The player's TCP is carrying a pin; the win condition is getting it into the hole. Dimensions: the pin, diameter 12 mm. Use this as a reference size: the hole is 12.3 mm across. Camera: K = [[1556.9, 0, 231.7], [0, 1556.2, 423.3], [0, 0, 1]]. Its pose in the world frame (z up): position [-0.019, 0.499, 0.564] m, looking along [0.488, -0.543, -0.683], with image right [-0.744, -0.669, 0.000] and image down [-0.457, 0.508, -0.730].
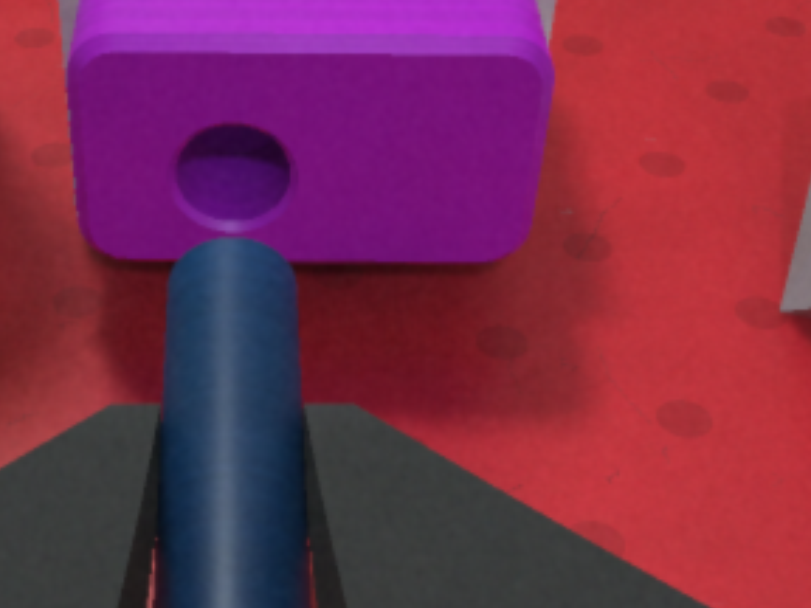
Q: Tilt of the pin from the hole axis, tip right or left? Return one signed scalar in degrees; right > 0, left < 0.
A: -1
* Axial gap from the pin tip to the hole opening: 0.0240 m
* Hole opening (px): [232, 178]
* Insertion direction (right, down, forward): [0.02, -0.68, 0.73]

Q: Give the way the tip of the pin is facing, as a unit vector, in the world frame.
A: [0.67, -0.74, 0.02]
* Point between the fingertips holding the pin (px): [232, 442]
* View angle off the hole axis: 34°

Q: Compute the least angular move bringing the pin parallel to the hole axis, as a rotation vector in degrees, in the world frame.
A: [1, 1, -1]

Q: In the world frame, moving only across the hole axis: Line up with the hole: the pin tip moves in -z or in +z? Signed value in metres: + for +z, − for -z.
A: -0.0047
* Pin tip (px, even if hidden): [232, 283]
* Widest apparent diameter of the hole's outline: 115 px
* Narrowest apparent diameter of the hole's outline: 96 px

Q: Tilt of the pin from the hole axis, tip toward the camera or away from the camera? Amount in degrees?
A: Toward, 1°
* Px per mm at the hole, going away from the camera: 7.9

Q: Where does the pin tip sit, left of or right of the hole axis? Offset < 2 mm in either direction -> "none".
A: none
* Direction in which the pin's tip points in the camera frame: [0.00, -0.69, 0.72]

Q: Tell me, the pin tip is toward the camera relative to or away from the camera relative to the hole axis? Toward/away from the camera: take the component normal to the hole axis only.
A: Toward

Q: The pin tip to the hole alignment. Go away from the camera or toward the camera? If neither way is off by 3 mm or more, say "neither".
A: Away
